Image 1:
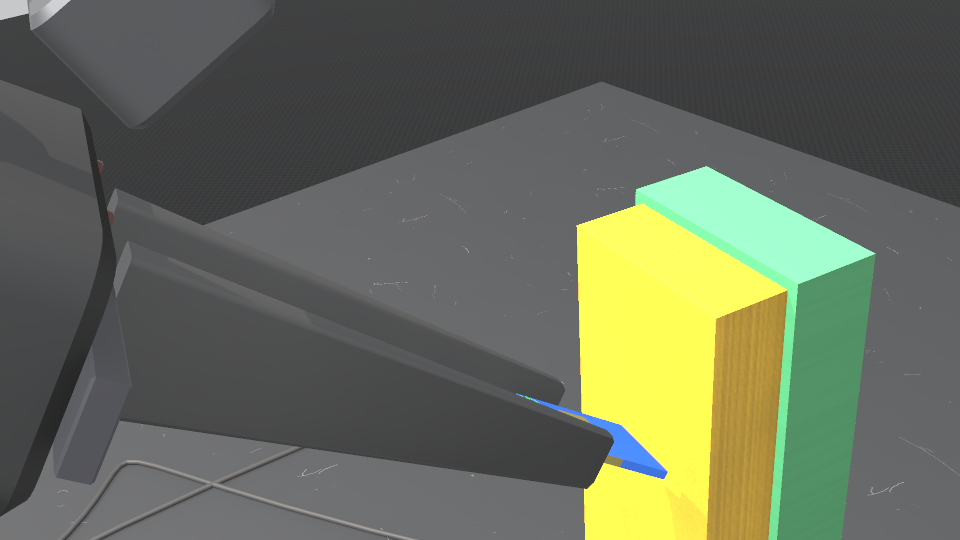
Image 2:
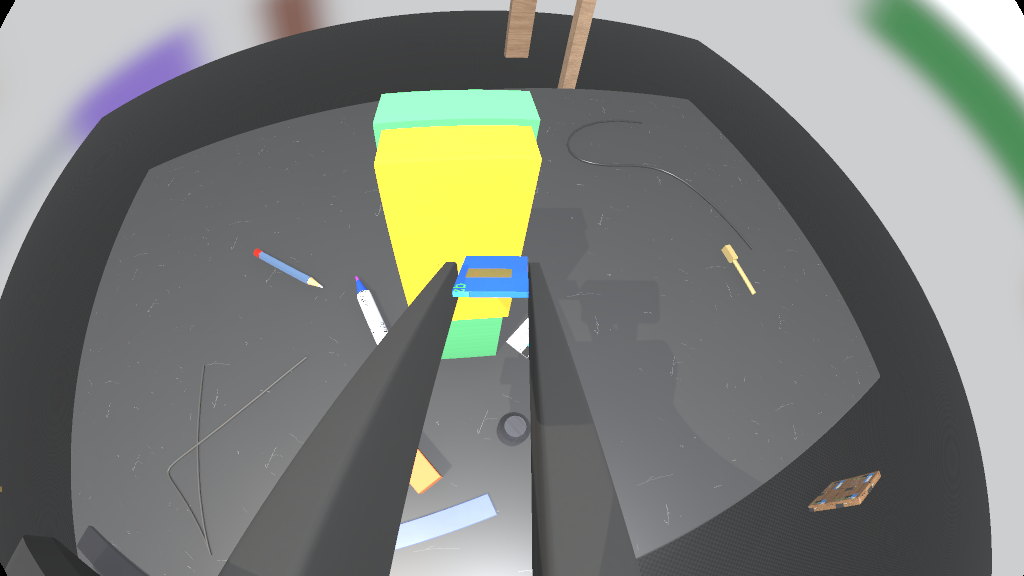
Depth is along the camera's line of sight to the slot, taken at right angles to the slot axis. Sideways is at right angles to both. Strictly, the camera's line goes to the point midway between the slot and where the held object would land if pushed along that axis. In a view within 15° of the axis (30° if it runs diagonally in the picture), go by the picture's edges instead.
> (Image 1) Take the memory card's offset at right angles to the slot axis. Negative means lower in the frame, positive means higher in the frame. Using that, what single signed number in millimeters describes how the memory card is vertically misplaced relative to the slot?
+3.7 mm
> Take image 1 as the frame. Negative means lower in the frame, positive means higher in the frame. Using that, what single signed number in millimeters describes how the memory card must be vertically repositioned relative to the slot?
-3.7 mm
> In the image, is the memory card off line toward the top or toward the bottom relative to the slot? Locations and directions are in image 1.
Toward the top
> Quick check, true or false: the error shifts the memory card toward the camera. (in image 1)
True
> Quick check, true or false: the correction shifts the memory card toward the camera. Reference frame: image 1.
False
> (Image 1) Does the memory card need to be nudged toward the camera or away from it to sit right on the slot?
Away from it
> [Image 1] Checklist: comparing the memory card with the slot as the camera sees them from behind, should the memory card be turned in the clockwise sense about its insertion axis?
Yes
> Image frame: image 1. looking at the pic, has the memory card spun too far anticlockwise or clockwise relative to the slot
anticlockwise
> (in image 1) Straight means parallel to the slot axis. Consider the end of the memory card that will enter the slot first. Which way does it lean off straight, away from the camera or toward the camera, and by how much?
Away from the camera, 16.5°
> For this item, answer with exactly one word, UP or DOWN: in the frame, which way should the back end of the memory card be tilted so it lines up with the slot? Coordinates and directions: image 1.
DOWN
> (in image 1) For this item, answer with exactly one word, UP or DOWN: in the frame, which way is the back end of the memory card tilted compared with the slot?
UP
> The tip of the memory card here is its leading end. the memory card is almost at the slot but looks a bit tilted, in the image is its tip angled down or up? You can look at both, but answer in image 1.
its tip is angled down.
